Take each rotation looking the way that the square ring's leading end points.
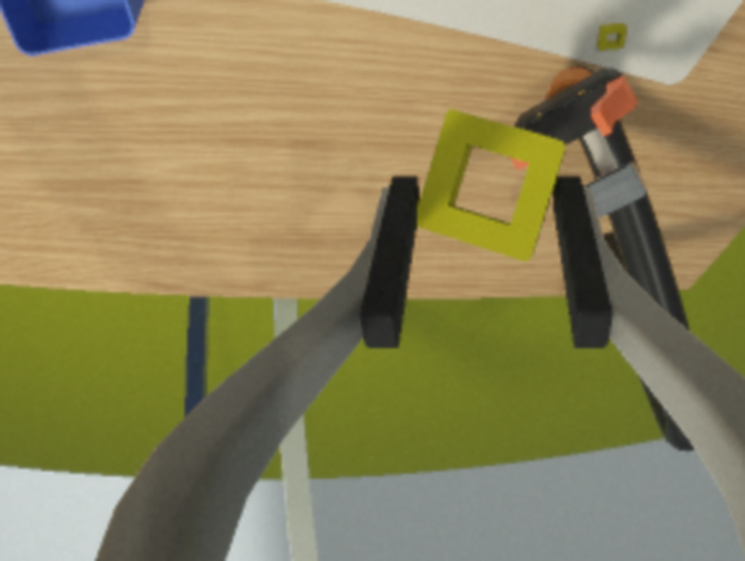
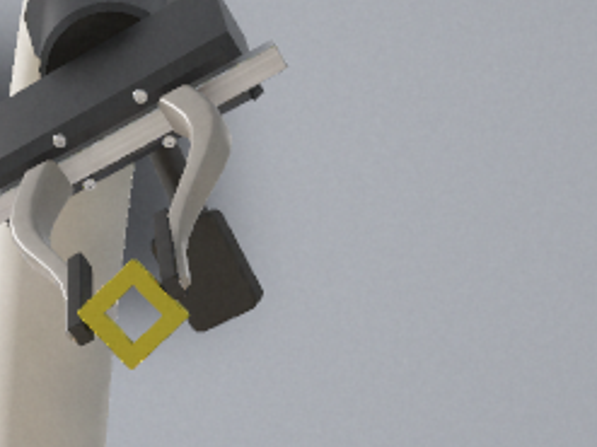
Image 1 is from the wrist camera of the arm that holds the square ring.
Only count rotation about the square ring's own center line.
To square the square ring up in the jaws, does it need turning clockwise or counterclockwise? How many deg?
counterclockwise, 17°

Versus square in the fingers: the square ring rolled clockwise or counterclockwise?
clockwise
